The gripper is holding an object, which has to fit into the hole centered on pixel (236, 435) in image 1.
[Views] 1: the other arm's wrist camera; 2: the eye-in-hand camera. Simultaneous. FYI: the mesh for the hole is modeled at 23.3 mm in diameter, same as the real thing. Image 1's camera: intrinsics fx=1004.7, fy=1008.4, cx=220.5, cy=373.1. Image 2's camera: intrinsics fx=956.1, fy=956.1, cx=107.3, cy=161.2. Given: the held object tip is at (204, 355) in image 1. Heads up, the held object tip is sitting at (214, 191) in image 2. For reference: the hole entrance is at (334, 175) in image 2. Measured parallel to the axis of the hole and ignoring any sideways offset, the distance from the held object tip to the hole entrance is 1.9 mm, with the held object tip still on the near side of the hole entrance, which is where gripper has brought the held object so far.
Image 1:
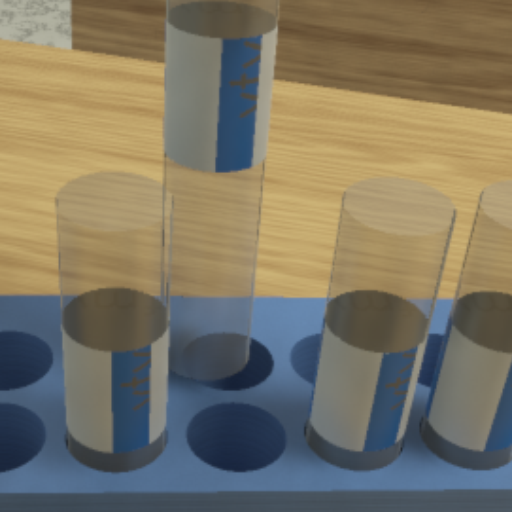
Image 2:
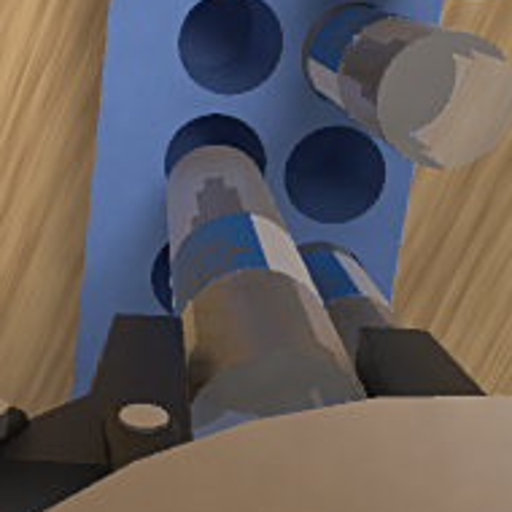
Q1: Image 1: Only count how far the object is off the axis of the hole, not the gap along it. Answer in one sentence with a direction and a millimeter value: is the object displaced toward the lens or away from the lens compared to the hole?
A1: It is displaced 26.1 mm away from the lens.
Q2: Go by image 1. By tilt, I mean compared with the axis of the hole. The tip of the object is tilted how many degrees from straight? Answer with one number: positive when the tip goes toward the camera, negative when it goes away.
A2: +1.9°
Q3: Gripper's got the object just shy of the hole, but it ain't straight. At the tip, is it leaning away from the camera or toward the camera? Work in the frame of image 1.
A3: Toward
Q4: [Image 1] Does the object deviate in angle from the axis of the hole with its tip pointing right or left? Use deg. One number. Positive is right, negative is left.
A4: 0.5
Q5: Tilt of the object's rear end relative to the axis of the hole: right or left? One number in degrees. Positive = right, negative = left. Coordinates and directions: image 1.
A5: -0.5
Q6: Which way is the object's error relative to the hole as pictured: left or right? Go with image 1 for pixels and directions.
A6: Left
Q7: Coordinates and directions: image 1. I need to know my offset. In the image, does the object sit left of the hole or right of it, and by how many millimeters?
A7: Left of it, 9.3 mm
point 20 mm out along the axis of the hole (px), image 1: (242, 368)
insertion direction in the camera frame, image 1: [-0.06, 0.77, 0.64]
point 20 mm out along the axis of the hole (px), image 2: (356, 198)
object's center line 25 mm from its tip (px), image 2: (223, 223)
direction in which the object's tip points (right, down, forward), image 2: [0.04, -0.23, 0.97]
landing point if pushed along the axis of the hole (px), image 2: (214, 189)
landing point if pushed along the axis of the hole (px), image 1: (203, 361)
